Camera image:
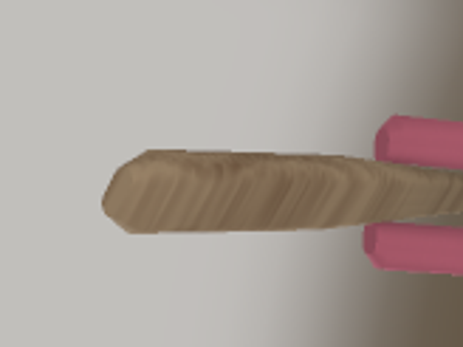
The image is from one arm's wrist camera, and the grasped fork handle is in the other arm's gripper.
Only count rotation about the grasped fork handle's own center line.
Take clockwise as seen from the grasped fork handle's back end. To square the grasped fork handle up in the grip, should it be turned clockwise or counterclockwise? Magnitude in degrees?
Clockwise, 30 degrees
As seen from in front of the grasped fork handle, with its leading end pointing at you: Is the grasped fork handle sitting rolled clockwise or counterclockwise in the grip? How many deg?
Clockwise, 30 degrees
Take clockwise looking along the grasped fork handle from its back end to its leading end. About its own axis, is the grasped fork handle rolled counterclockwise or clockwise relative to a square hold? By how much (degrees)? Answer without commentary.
Counterclockwise, 30 degrees
